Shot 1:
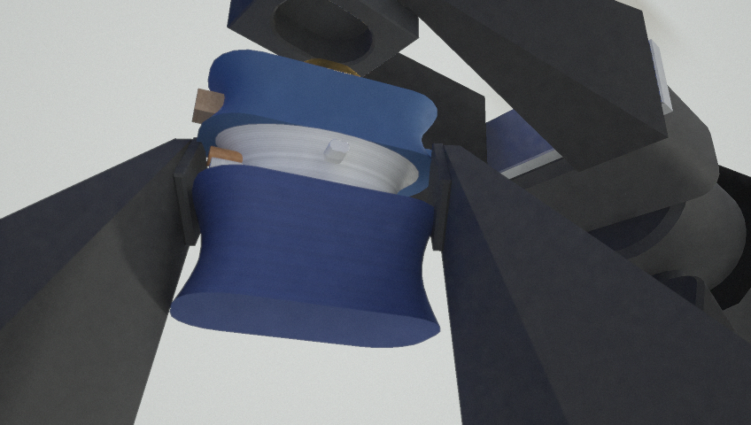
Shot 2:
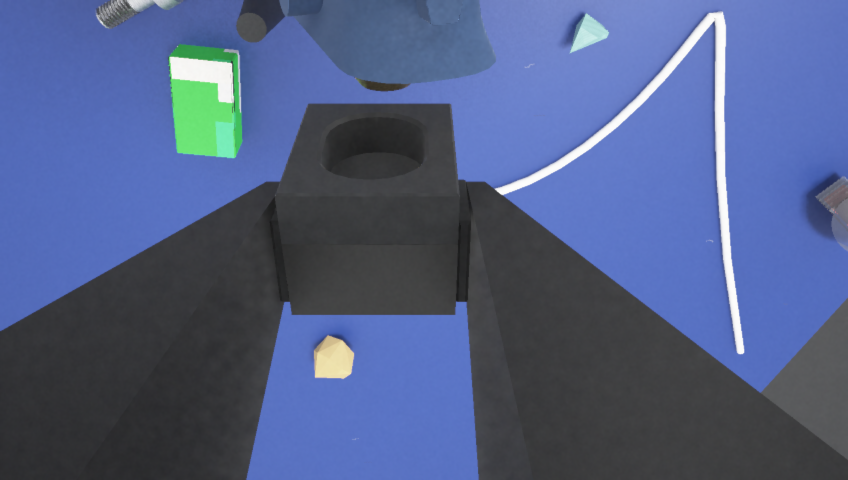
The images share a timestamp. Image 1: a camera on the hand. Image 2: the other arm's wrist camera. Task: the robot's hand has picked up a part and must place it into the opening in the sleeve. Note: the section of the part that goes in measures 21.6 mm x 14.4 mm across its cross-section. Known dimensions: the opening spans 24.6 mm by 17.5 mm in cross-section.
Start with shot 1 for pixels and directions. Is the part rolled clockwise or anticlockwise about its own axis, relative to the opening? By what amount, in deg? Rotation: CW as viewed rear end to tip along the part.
Anticlockwise, 22°
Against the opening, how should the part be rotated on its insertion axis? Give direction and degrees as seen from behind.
Clockwise 22°
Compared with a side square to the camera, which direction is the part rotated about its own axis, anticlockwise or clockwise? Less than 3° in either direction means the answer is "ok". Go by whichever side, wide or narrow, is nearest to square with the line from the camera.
Clockwise
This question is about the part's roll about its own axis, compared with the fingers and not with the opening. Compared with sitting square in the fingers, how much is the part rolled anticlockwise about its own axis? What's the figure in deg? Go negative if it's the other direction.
-19
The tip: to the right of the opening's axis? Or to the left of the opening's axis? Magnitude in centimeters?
Right, 0.2 cm
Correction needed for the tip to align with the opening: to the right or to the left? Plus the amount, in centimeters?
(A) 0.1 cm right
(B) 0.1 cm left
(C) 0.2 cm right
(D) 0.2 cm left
D
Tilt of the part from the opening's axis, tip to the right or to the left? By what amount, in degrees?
Right, 1°
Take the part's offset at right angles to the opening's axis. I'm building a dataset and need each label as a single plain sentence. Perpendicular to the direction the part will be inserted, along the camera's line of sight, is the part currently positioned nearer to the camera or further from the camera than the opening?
It is positioned nearer to the camera.
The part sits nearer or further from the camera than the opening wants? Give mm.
Nearer, 1 mm.
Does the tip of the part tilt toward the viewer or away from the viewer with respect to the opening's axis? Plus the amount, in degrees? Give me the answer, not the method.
0°
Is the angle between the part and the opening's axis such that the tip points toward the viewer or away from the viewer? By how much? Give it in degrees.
0°
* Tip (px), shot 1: (328, 72)
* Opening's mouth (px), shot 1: (323, 34)
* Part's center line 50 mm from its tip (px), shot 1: (311, 286)
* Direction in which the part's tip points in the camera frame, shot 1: [0.03, -0.90, 0.43]
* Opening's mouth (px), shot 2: (374, 142)
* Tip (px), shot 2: (381, 78)
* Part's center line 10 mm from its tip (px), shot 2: (379, 15)
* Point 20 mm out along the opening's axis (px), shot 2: (368, 26)
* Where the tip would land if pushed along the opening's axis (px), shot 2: (384, 144)
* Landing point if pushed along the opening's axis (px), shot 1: (330, 31)
